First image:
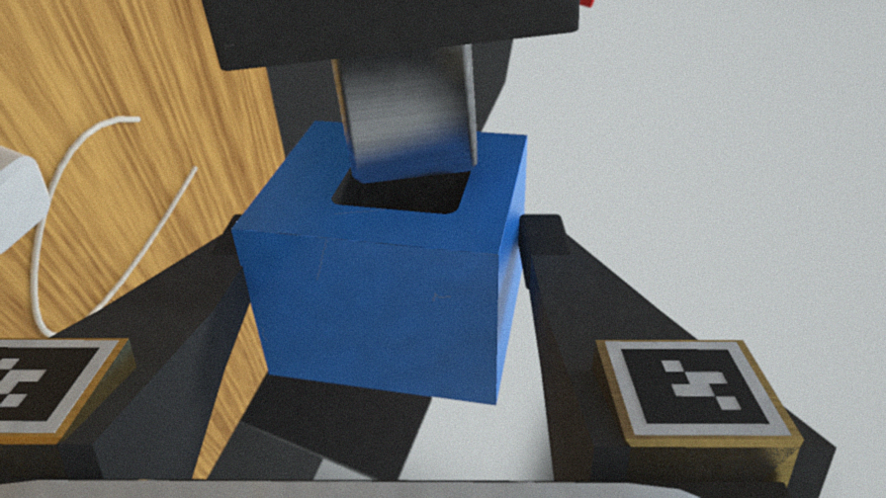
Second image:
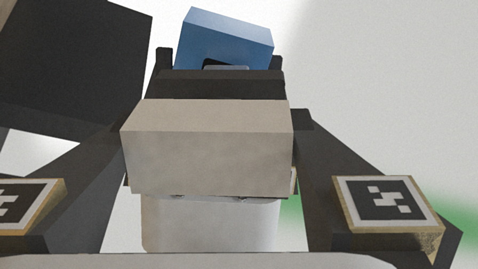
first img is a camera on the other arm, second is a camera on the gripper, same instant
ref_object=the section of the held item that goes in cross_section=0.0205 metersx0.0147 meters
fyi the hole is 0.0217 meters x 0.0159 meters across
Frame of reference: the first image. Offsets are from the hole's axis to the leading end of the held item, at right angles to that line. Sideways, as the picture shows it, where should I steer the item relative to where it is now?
Further left

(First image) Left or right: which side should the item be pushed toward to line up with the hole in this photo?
left

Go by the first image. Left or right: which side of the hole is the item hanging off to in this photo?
right

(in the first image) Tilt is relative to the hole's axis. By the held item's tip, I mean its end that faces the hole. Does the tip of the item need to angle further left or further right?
Further left

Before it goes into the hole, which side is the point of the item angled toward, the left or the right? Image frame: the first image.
It's angled toward the right.

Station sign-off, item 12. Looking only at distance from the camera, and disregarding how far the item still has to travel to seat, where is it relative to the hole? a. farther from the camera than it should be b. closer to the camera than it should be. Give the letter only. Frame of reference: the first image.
a

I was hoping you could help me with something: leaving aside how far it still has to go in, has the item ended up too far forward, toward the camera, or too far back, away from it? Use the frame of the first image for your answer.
back

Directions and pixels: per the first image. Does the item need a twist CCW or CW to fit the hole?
It needs a 16.8° twist CW.

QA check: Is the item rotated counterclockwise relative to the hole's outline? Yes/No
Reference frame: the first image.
Yes

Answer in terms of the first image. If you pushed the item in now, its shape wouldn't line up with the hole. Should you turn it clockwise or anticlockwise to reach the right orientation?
Turn it clockwise.
